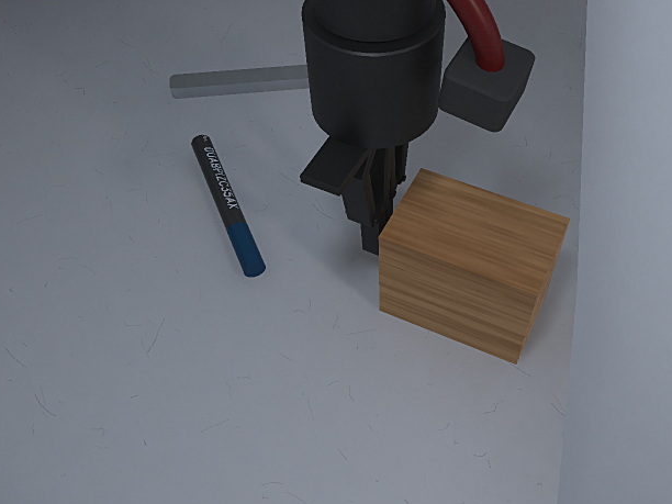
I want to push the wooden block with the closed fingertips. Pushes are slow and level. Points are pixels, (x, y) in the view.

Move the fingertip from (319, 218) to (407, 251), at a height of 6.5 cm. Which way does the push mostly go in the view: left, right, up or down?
right

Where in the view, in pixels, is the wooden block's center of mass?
(469, 267)

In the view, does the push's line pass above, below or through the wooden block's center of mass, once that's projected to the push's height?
Below it

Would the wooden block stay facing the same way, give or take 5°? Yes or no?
No
